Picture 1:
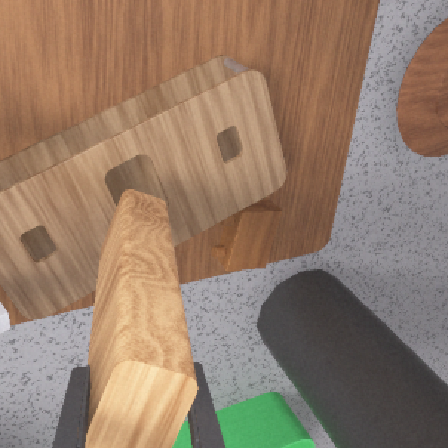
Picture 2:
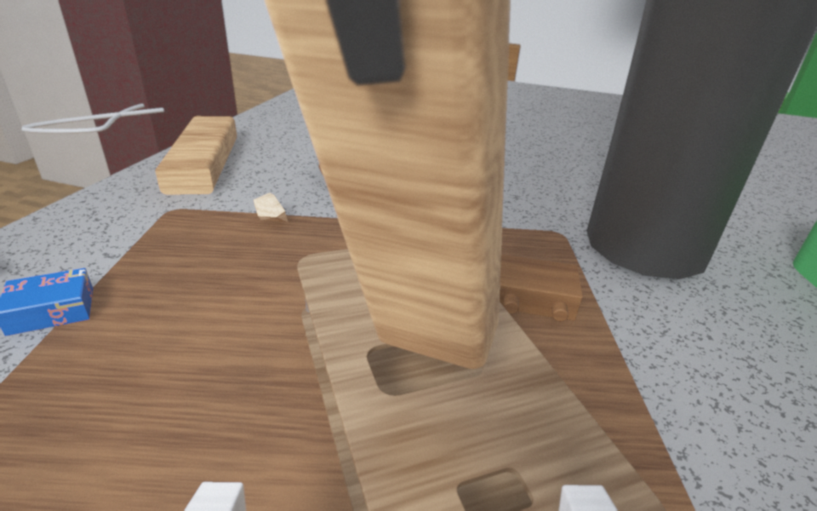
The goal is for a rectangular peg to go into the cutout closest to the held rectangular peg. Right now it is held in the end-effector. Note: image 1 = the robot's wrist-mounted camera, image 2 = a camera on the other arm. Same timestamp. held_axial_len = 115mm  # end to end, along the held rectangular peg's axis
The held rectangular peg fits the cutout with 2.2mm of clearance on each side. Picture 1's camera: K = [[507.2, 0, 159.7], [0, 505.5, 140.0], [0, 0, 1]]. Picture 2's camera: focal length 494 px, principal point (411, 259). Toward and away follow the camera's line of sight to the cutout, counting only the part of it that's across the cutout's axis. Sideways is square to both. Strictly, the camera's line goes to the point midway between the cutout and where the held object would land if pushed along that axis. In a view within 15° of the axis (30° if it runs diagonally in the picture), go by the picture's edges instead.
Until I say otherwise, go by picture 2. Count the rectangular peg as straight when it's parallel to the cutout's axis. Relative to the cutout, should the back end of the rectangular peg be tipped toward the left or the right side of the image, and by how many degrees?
Toward the right side, 8 degrees
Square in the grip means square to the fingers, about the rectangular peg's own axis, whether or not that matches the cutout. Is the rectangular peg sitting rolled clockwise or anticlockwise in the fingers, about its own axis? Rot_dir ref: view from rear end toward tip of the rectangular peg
Clockwise
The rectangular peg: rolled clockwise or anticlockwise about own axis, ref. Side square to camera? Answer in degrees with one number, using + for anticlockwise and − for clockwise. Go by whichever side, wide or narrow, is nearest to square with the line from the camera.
-27
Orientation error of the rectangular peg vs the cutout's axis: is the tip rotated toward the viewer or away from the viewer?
Away
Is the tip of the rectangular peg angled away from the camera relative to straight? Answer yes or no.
yes
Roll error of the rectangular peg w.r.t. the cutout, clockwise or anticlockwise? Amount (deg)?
42° clockwise
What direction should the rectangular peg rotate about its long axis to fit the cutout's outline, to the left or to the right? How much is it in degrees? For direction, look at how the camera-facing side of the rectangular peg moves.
42° right
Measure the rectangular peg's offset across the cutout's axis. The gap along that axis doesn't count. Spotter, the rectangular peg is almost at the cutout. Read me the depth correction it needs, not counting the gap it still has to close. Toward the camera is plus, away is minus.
-11.5 mm
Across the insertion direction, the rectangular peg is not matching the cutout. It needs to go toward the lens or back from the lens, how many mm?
Back from the lens, 11.5 mm.
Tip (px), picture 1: (133, 228)
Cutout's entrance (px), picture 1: (138, 192)
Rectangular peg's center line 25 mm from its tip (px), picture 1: (133, 254)
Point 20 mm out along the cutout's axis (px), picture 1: (151, 212)
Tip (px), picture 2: (437, 326)
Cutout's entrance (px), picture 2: (424, 360)
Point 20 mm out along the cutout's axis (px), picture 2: (428, 319)
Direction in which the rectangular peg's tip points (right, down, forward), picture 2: [0.12, 0.62, 0.77]
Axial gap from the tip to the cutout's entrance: 27.0 mm
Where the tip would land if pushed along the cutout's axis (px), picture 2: (431, 384)
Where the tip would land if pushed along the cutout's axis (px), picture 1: (116, 200)
